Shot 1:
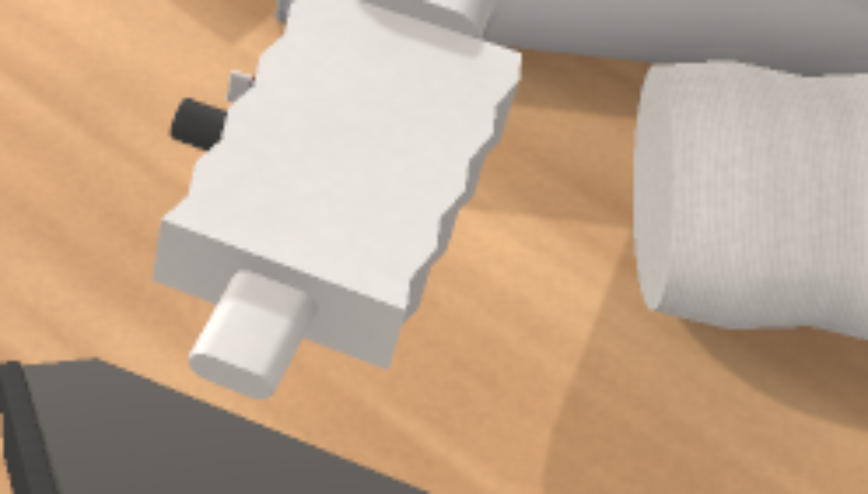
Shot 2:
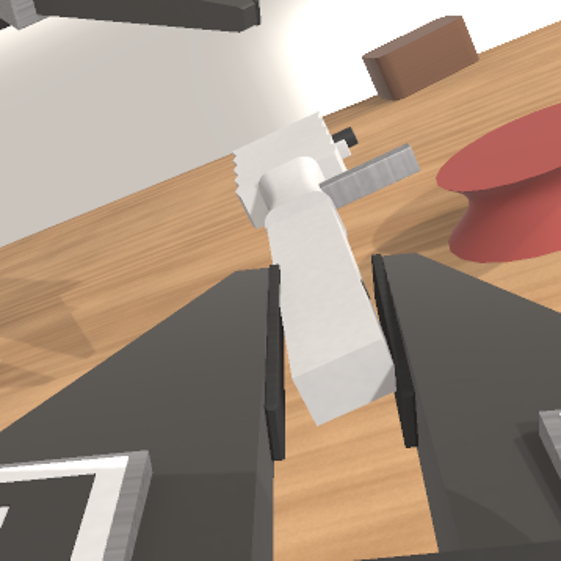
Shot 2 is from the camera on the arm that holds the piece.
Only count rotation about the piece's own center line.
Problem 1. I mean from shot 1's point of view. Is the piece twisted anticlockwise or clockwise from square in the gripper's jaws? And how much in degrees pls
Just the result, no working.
Clockwise, 18.5°
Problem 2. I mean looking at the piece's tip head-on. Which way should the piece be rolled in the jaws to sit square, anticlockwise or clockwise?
Anticlockwise
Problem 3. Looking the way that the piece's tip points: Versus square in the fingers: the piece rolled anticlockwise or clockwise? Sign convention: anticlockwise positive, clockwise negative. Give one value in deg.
+18.5
